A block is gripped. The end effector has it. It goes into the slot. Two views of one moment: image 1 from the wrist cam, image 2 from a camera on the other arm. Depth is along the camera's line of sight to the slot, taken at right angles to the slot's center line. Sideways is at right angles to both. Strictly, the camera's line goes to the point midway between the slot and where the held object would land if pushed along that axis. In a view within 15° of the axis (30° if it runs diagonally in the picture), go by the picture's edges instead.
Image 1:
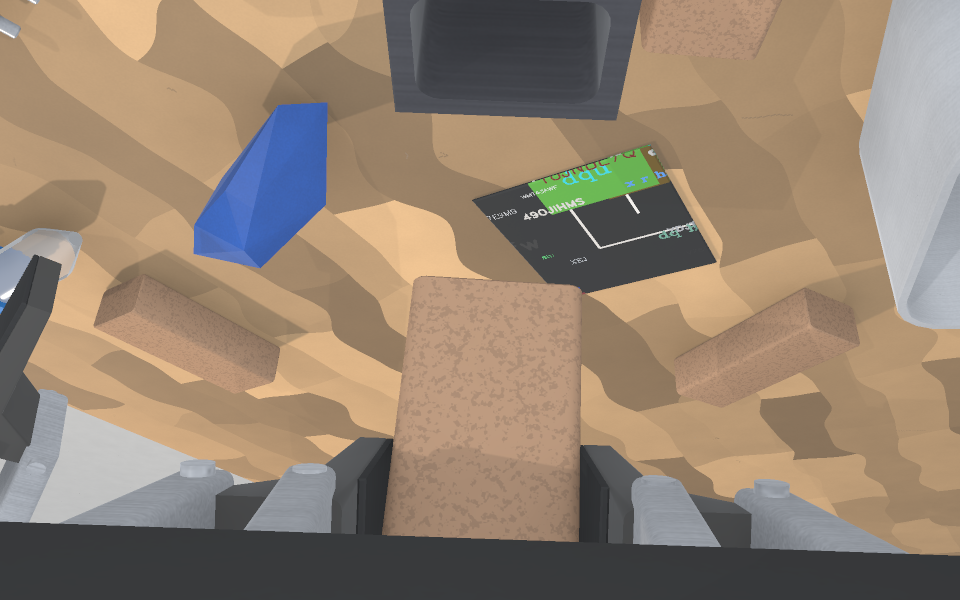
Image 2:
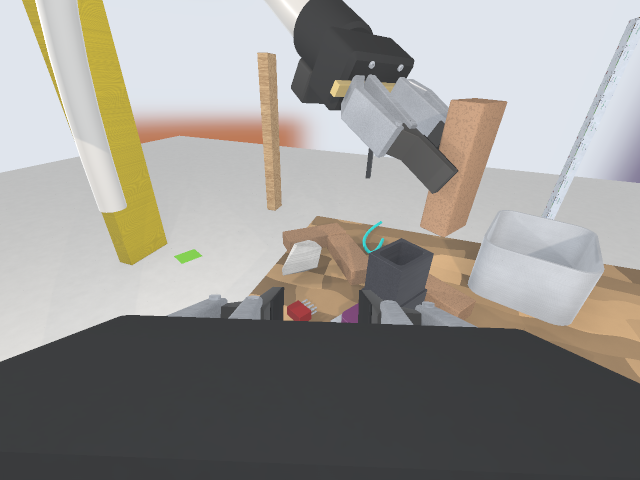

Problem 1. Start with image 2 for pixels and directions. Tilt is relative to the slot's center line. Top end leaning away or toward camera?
toward
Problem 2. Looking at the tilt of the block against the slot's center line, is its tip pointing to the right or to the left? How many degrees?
Left, 1 degree
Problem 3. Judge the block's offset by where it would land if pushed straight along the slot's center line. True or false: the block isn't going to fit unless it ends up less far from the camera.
False
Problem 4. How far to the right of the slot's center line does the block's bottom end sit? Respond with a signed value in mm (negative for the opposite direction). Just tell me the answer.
27
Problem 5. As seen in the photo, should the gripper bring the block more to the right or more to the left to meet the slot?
It should bring it more to the left.
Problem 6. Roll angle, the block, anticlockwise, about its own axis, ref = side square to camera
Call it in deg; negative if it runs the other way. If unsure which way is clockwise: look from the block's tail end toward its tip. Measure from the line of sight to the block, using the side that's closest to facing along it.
-24
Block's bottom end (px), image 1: (496, 305)
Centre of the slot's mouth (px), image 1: (508, 53)
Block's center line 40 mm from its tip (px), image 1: (483, 497)
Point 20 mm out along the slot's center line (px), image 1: (505, 129)
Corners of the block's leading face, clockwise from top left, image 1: (415, 275), (580, 285), (570, 332), (421, 322)
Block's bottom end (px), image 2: (442, 225)
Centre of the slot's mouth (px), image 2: (401, 252)
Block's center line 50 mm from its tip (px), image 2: (461, 161)
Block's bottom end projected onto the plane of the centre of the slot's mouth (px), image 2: (431, 268)
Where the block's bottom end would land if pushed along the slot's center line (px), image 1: (502, 154)
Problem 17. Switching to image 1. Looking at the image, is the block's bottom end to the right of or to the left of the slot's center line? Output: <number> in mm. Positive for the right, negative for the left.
0
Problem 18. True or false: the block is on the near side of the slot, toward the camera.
False
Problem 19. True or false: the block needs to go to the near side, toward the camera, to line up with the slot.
True
